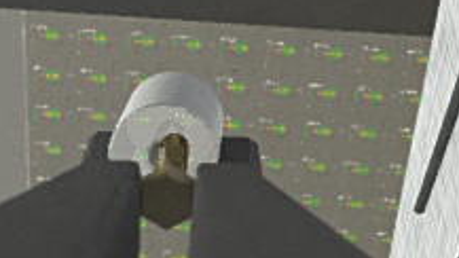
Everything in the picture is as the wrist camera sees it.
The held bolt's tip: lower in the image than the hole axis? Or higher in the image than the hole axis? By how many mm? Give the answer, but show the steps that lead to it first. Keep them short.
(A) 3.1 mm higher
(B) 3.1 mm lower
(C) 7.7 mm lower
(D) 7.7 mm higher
Leading end at [174, 146], hole at [163, 157]
Gap along the axis ≈ 22.5 mm
Pushed straight in, it lands at [185, 107]
Its miss has a component of 49.6 px toward the top of the picture
Scale that way ≈ 6.48 px/mm
Offset = 49.6 / 6.48 = 7.7 mm
Answer: D
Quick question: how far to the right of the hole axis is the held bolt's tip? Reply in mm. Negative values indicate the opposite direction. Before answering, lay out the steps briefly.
Leading end at [174, 146], hole at [163, 157]
Gap along the axis ≈ 22.5 mm
Pushed straight in, it lands at [185, 107]
Its miss has a component of 22.7 px to the right
Scale that way ≈ 6.67 px/mm
Offset = 22.7 / 6.67 = 3.4 mm
Answer: 3.4
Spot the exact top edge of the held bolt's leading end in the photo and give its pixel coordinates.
[174, 132]
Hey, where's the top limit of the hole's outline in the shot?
[162, 142]
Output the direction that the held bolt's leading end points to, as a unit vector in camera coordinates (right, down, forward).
[0.00, -0.28, 0.96]
